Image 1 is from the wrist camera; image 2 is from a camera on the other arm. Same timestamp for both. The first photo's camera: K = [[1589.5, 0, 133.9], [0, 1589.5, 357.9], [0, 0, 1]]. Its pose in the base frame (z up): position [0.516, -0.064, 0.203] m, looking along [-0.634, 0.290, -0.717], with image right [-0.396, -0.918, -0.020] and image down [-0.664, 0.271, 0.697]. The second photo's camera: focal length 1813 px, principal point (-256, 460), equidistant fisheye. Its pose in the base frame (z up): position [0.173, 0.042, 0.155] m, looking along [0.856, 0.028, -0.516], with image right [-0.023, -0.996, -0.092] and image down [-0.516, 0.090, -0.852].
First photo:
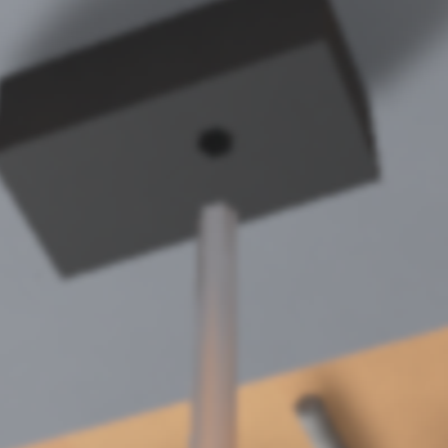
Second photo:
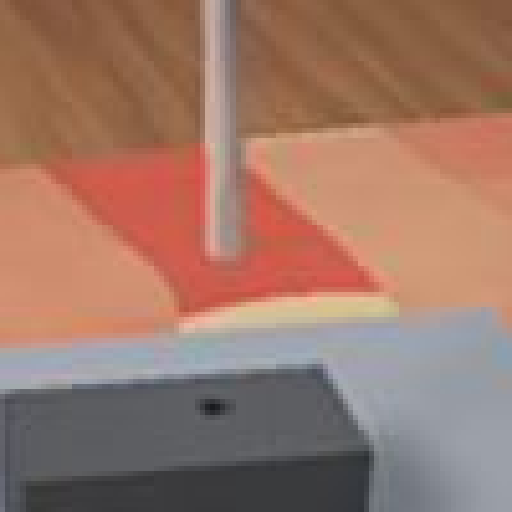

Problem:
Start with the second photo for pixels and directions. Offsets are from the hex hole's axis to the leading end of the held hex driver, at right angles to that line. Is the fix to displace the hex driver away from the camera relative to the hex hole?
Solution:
No
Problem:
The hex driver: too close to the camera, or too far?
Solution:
Too far
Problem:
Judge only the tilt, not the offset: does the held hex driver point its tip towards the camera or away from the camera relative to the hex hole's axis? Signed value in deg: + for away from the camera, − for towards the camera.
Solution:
-2
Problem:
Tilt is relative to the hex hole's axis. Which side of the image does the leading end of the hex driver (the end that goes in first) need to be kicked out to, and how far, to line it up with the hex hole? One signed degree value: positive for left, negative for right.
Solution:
2°
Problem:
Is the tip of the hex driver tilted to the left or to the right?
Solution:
The tip is tilted to the right.
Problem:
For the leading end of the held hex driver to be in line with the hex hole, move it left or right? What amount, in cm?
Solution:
0.05 cm left
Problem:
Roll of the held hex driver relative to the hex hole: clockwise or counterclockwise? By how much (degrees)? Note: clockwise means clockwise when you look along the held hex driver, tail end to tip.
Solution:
Unclear from this view: somewhere between 32 degrees clockwise and 3 degrees counterclockwise. I'd look again from closer, or from another side.
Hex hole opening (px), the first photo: (215, 142)
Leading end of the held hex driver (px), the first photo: (218, 217)
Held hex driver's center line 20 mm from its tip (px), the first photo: (215, 321)
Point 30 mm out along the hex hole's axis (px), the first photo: (219, 286)
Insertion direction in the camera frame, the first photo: [0.02, -0.70, 0.72]
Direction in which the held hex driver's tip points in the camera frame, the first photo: [0.06, -0.67, 0.74]
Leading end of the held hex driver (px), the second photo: (225, 253)
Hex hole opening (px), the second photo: (215, 407)
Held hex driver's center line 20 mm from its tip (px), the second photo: (224, 117)
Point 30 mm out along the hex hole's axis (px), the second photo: (222, 215)
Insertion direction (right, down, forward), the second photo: [0.09, 0.85, 0.52]
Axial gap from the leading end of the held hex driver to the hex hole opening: 2.21 cm
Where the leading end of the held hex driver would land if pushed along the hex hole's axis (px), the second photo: (219, 391)
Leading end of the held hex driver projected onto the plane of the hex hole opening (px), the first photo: (215, 114)
